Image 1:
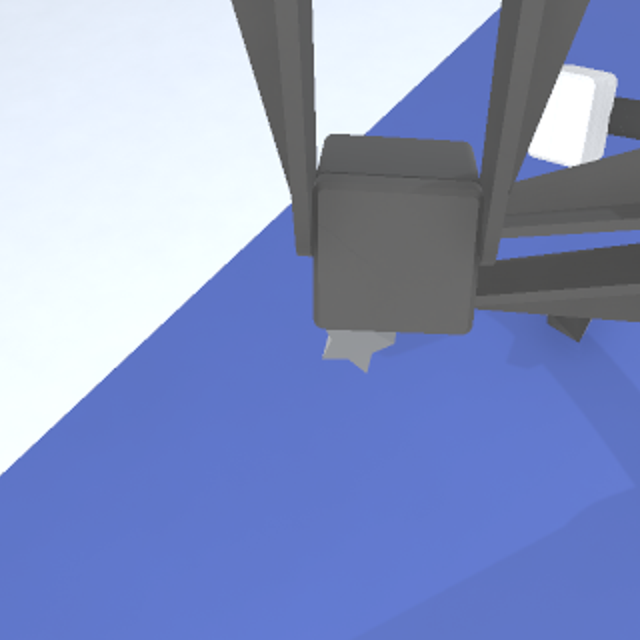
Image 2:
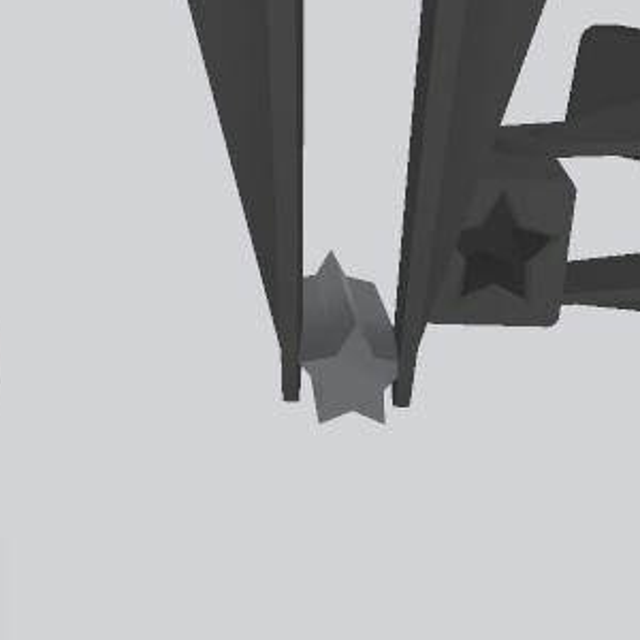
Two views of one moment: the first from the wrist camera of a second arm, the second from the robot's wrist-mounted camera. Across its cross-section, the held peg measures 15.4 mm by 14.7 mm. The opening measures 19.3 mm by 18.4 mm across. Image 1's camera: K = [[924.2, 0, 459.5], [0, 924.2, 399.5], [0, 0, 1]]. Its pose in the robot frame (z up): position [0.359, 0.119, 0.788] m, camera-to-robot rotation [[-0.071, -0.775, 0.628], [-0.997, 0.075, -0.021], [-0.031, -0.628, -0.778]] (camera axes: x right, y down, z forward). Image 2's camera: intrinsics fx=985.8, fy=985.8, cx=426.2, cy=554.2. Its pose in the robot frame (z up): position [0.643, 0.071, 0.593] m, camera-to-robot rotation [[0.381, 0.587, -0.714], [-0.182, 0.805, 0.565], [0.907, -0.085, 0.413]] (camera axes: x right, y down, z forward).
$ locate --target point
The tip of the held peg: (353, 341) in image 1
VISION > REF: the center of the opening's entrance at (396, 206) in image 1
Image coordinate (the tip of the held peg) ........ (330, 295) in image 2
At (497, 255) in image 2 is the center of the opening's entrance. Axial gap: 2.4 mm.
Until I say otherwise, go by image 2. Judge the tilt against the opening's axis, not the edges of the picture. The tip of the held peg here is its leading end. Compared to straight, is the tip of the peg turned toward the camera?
No

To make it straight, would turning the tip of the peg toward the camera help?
Yes

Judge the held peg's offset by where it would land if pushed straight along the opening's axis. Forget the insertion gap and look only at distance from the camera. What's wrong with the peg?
Too far from the camera.

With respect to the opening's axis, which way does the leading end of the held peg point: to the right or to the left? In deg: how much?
Left, 6.3 degrees

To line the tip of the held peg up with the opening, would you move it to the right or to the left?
Right

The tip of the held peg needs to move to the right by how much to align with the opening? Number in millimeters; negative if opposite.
30.3
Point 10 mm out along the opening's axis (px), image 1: (396, 187)
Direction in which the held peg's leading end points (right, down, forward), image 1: [-0.04, 0.60, -0.80]
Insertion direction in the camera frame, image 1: [0.06, 0.53, -0.85]
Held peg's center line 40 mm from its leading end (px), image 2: (352, 376)
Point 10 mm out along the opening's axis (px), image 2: (504, 275)
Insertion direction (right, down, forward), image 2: [-0.06, -0.58, 0.81]
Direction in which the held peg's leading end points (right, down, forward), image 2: [-0.16, -0.51, 0.85]
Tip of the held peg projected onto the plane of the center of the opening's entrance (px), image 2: (330, 290)
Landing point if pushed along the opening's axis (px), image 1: (353, 347)

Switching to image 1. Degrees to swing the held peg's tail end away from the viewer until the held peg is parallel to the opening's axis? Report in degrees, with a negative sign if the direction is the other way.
5.6
